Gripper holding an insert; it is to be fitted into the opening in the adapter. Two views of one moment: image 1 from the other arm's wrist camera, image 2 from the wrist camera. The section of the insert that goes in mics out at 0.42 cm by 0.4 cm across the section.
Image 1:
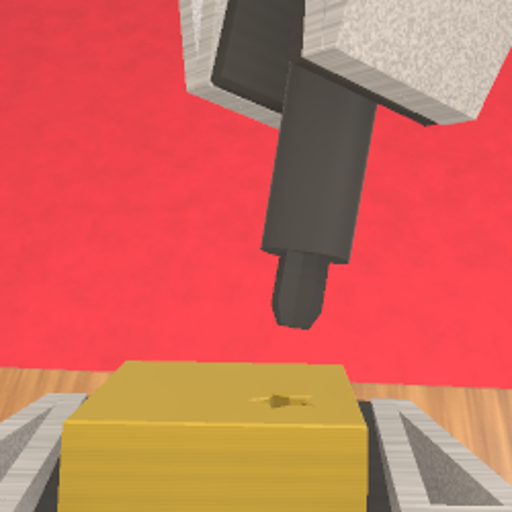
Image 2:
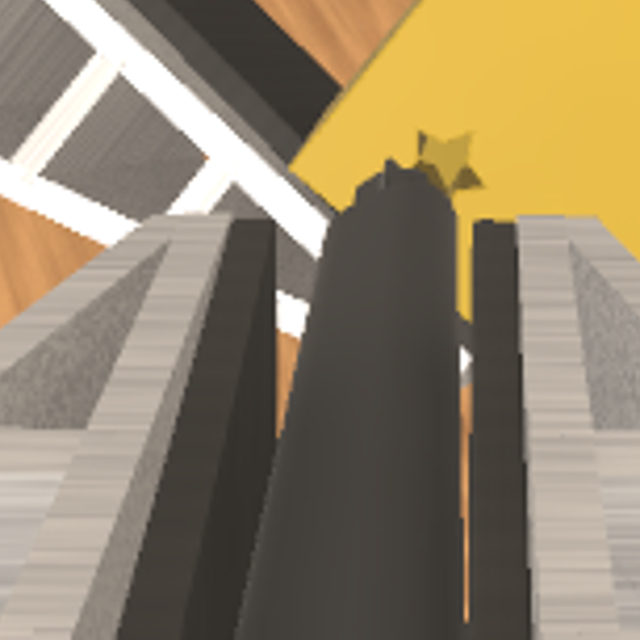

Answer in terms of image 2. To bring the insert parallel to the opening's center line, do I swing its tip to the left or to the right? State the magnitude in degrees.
Right, 7.6°
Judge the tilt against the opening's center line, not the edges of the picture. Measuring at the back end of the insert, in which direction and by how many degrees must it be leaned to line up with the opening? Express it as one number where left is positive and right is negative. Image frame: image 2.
+7.6°
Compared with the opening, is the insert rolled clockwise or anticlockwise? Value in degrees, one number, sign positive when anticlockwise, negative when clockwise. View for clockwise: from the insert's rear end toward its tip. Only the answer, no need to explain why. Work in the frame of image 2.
-23.6
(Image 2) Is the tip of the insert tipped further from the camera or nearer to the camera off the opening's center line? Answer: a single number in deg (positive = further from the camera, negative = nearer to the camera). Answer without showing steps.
-12.2
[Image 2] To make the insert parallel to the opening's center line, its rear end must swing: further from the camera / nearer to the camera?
Nearer
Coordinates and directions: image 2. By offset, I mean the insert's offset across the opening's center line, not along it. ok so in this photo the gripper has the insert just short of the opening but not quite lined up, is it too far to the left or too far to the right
too far to the left
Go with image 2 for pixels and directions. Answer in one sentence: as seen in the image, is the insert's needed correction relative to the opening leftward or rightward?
Its needed correction is rightward.
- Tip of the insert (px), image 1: (292, 327)
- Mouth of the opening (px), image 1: (283, 400)
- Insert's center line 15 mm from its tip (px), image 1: (322, 150)
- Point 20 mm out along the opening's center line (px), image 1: (289, 158)
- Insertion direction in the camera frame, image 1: [-0.02, 0.99, -0.13]
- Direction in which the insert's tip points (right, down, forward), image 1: [-0.17, 0.93, -0.32]
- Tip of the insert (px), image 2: (395, 178)
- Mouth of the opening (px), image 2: (442, 169)
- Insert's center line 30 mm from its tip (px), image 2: (357, 561)
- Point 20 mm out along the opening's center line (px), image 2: (410, 277)
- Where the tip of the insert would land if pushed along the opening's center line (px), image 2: (406, 151)
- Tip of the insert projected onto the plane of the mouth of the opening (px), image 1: (290, 407)
